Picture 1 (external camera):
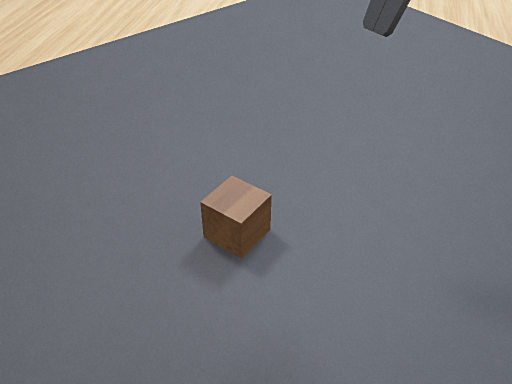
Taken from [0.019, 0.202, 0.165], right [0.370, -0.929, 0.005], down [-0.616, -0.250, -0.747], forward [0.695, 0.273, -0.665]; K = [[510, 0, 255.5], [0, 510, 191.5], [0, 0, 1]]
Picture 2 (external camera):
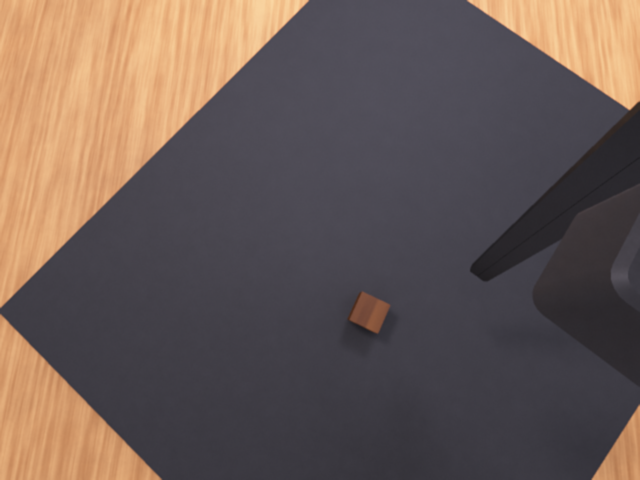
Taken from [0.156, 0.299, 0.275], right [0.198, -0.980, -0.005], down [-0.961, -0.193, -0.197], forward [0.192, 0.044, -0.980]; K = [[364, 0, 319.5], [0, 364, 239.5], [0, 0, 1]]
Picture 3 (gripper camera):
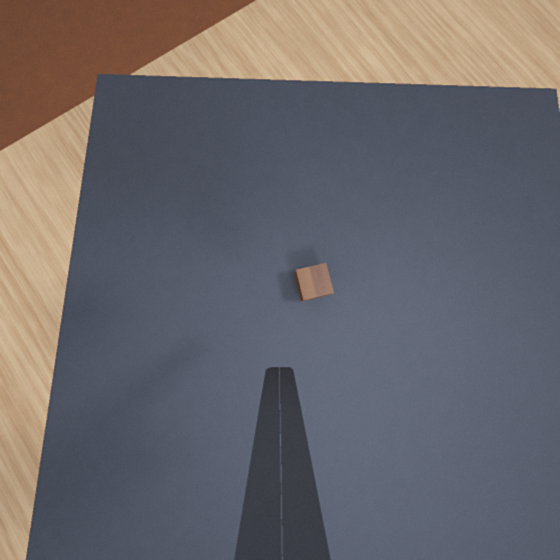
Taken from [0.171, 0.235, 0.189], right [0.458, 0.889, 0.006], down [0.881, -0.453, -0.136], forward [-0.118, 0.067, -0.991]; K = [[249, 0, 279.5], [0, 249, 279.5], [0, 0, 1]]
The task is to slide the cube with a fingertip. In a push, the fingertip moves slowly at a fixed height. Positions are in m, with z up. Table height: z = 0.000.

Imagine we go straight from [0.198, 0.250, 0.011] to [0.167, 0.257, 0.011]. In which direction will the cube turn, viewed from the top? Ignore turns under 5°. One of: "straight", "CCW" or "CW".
CW

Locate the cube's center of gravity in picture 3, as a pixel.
[312, 283]
